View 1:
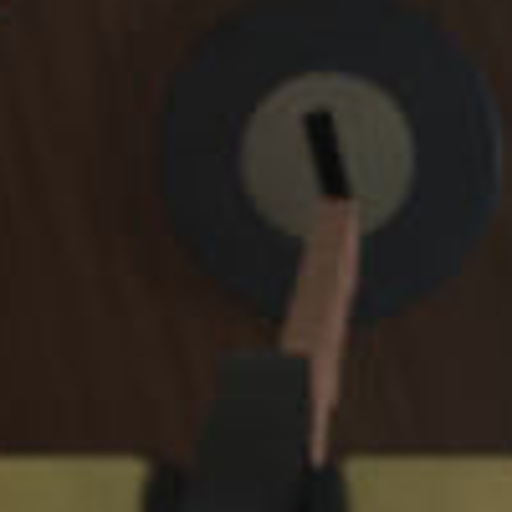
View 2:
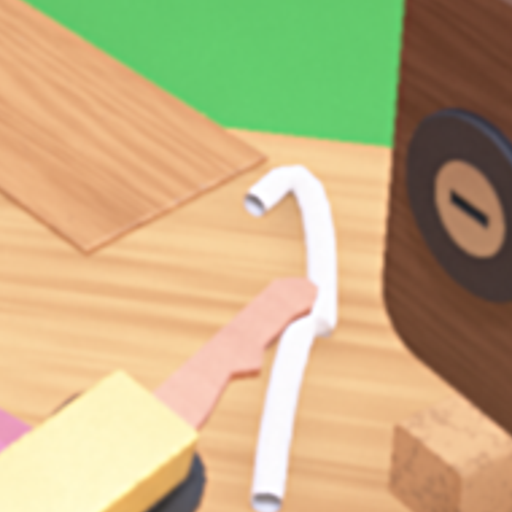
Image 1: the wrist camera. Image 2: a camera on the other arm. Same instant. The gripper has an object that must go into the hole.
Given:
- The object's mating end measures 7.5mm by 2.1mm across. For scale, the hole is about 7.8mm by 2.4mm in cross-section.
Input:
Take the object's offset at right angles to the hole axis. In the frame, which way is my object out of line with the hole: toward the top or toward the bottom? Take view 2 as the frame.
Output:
bottom
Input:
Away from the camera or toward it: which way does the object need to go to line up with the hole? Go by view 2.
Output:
away
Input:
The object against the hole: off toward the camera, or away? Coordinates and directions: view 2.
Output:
toward the camera
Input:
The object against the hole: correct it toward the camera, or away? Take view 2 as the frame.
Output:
away
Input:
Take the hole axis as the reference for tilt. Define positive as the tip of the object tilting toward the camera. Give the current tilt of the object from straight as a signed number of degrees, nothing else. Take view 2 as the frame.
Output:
-4
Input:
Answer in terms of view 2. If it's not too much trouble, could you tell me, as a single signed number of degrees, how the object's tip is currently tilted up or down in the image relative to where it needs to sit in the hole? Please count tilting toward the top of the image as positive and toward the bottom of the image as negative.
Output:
+16°
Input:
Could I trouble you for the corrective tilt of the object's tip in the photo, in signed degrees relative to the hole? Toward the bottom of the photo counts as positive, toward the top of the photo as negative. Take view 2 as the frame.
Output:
+16°
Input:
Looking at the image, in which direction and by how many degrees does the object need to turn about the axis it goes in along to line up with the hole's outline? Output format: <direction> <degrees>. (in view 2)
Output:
counterclockwise 15
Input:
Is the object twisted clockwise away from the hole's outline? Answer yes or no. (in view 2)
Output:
Yes
